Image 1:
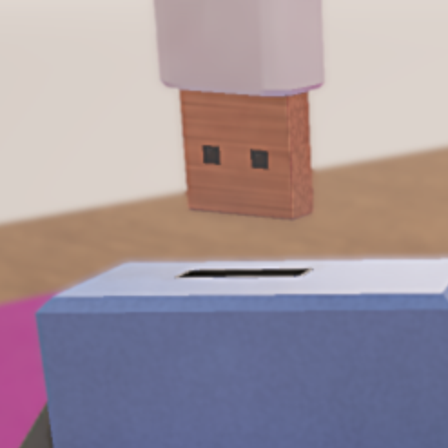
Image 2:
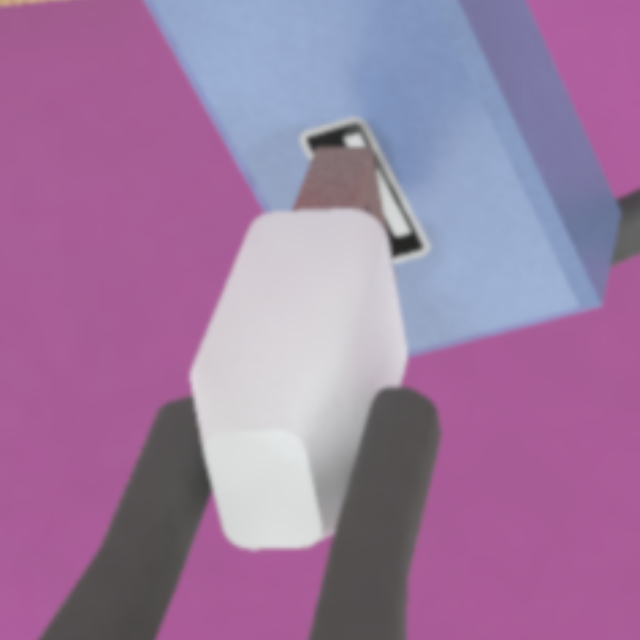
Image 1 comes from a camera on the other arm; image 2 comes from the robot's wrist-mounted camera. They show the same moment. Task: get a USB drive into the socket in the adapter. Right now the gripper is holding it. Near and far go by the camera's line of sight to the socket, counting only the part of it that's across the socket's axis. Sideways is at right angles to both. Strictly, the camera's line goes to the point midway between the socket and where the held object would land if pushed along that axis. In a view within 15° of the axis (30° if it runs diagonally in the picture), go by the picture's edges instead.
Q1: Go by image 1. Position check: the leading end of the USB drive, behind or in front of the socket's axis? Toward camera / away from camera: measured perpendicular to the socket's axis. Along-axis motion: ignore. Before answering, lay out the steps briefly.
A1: Image 1: tip at x=251, y=212, socket at x=244, y=273
Image 2: tip at x=356, y=215, socket at x=365, y=194
Let g be the gap along the axis, d the offset away from image 1's camera, and s the offset to the right in image 1
s ≈ 1.2 mm
In image 1 it looks 6.0 mm out along the axis: 0.99 g + 0.15 d = 6.0
In image 2 it looks 1.8 mm out along the axis: 0.56 g + 0.7 d - 0.43 s = 1.8
Solving: g = 6.3 mm, d = -1.8 mm
=> In front
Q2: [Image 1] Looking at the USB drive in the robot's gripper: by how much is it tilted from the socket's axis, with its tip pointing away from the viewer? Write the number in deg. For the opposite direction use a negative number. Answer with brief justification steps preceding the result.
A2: If it were straight, the USB drive would be seen about 83° from end-on
It's seen about 79° from end-on
Its rear end leans 83 - 79 = 4° toward the viewer, so its tip points away from the viewer
=> 4
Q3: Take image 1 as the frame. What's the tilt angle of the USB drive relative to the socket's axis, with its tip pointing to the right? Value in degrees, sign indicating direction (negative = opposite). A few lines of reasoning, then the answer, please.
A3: Tip at x=251, y=212
10 mm back along its center line: x=244, y=108
If it were straight, that would be at x=241, y=108
The difference has a component of 3.4 px to the right
At about 10.51 px/mm, that's 3.4 / 10.51 = 0.3 mm
Its rear end leans asin(0.3 / 10) = 2° that way, so its tip points to the left
=> -2
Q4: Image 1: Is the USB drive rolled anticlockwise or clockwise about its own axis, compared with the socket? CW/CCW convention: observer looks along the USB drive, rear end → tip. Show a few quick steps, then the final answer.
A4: Across its tip, its midline runs from x=198, y=206 to x=304, y=217
Matched to the socket, that would run from x=191, y=209 to x=310, y=214
So it's rolled about 16° clockwise
=> Clockwise
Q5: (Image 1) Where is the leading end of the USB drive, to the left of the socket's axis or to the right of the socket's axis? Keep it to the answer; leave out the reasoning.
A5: Right
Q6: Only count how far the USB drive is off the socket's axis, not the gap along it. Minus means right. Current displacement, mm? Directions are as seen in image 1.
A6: -1.2 mm
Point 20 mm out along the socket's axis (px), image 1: x=225, y=67
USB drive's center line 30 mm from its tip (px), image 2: x=284, y=429
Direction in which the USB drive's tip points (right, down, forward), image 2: [0.03, -0.62, 0.79]
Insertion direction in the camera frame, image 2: [0.07, -0.67, 0.74]
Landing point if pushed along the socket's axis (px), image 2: x=372, y=173
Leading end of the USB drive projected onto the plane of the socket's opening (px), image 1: x=256, y=275
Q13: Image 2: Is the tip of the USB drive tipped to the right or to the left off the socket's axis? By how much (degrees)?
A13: Left, 1°
